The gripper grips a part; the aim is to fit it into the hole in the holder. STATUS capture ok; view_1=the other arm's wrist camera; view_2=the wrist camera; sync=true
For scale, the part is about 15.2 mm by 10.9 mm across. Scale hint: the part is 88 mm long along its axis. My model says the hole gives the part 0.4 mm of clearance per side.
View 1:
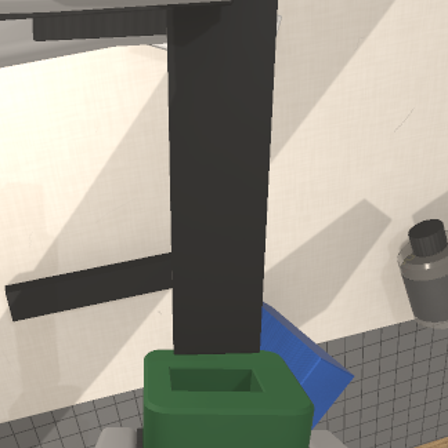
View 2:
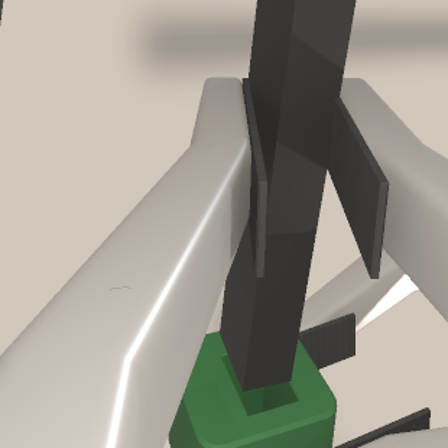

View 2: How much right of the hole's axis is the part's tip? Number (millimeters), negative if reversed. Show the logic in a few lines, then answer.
Tip at (253, 357), hole at (258, 376)
Gap along the axis ≈ 6.2 mm
Pushed straight in, it lands at (252, 379)
Its miss has a component of 6.2 px left
Scale that way ≈ 4.51 px/mm
Offset = 6.2 / 4.51 = 1.4 mm
Answer: -1.4

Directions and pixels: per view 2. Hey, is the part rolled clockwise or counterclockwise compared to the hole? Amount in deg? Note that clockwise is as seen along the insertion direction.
2° clockwise

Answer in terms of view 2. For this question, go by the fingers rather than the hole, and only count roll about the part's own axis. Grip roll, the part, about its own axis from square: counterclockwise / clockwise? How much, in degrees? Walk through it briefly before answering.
Across its tip, its midline runs from (230, 362) to (276, 352)
Square in the fingers, that would run from (228, 355) to (278, 359)
So it's rolled about 17° counterclockwise
Answer: 17° counterclockwise

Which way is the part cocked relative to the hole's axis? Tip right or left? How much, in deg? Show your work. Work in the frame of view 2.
Tip at (253, 357)
50 mm back along its center line: (281, 159)
If it were straight, that would be at (266, 153)
The difference has a component of 15.4 px right
At about 5.23 px/mm, that's 15.4 / 5.23 = 2.9 mm
Its tail end leans asin(2.9 / 50) = 3° that way, so its tip points left
Answer: 3° left

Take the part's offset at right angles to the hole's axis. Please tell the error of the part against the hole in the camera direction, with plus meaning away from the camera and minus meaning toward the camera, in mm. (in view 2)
-1.0 mm

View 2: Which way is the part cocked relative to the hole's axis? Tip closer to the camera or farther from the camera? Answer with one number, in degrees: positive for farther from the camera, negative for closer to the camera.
2

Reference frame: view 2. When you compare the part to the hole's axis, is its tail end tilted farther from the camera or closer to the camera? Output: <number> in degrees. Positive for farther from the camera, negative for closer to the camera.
-2

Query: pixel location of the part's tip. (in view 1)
(214, 343)

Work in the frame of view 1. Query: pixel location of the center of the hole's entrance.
(214, 378)

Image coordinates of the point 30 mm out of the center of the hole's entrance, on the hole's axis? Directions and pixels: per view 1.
(225, 211)

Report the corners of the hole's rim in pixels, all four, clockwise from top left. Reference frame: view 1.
(170, 366), (252, 367), (263, 391), (173, 390)

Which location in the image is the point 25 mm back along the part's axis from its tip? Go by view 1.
(216, 203)

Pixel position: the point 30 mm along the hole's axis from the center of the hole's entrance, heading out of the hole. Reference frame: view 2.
(266, 264)

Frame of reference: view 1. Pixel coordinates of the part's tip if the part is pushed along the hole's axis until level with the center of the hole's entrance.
(212, 375)

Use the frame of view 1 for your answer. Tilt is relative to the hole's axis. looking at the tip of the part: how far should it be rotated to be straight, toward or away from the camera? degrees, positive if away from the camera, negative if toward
-3°

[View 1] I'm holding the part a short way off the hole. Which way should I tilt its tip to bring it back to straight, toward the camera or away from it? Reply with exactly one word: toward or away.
toward

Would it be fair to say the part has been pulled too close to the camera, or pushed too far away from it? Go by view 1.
pushed
